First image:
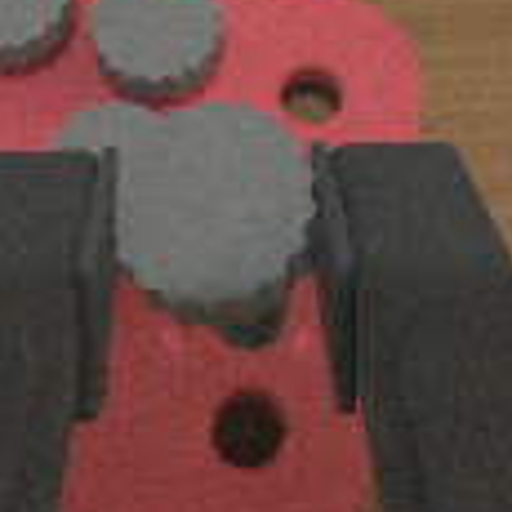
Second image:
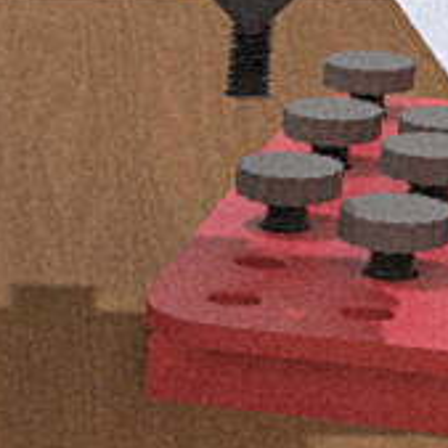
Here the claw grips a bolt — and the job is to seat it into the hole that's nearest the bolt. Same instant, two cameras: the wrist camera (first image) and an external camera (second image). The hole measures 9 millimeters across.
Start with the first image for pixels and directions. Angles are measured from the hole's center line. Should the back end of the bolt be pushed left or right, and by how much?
Right, 8°

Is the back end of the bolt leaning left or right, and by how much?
Left, 8°

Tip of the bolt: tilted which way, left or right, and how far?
8° to the right
